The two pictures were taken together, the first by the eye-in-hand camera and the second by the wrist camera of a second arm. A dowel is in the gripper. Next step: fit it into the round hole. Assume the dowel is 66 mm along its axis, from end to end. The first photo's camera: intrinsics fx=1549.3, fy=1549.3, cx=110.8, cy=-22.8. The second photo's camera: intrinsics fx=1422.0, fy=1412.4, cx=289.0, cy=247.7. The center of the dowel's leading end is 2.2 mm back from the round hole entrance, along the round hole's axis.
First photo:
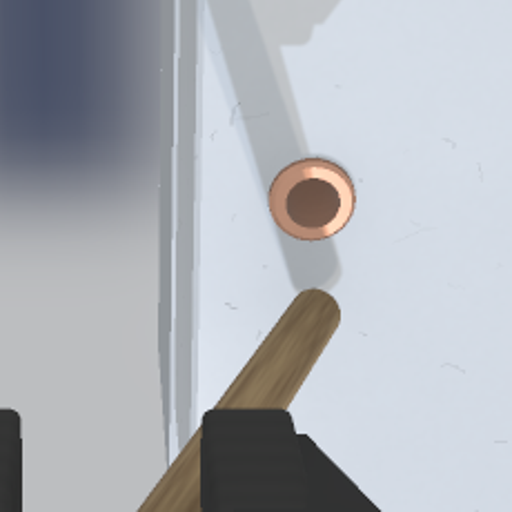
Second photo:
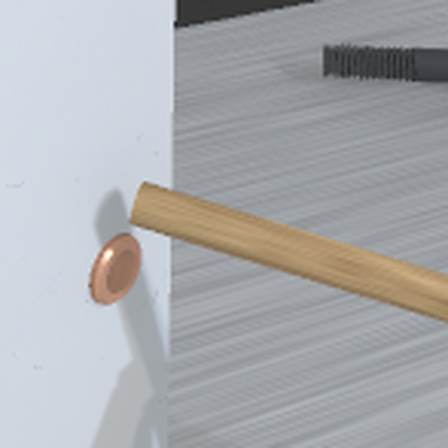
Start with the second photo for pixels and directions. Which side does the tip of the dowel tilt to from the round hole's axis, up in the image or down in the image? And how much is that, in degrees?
down, 6°
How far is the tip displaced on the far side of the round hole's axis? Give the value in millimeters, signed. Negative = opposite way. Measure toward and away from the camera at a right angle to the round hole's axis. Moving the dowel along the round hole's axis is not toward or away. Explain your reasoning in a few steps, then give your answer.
The second photo: tip at (137, 203), round hole at (121, 271)
The first photo: tip at (315, 313), round hole at (313, 203)
Let g be the gap along the axis, d the offset away from the second photo's camera, and s the offset downward in the second photo
s ≈ -6.7 mm
In the second photo it looks -1.3 mm out along the axis: 0.86 g + 0.51 d + 0.01 s = -1.3
In the first photo it looks 8.9 mm out along the axis: 0.43 g - 0.78 d - 0.46 s = 8.9
Solving: g = 2.3 mm, d = -6.2 mm
Answer: -6.2
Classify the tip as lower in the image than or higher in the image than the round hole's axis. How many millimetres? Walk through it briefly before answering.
Tip at (137, 203), round hole at (121, 271)
Gap along the axis ≈ 2.2 mm
Pushed straight in, it lands at (119, 195)
Its miss has a component of 69.4 px up in the image
Scale that way ≈ 10.33 px/mm
Offset = 69.4 / 10.33 = 6.7 mm
Answer: higher, 6.7 mm
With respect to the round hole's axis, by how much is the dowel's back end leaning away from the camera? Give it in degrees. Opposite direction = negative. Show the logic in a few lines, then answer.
If it were straight, the dowel would be seen about 59° from end-on
It's seen about 80° from end-on
Its back end leans 80 - 59 = 21° away from the camera, so its tip points toward the camera
Answer: 21
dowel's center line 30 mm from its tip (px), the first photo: (221, 452)
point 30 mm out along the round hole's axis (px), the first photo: (372, 390)
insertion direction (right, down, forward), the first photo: [-0.01, -0.27, 0.96]
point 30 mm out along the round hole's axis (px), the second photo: (386, 391)
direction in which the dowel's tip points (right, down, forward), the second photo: [-0.95, -0.30, 0.06]
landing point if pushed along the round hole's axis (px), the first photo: (312, 300)
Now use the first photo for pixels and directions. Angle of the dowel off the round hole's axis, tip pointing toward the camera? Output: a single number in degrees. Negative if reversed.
-15
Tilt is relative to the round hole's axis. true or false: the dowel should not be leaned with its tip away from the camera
true
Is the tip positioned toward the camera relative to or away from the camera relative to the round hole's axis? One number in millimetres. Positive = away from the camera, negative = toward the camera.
8.8
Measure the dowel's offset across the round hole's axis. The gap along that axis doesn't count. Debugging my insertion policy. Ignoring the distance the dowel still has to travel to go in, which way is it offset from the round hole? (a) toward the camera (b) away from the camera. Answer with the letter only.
b
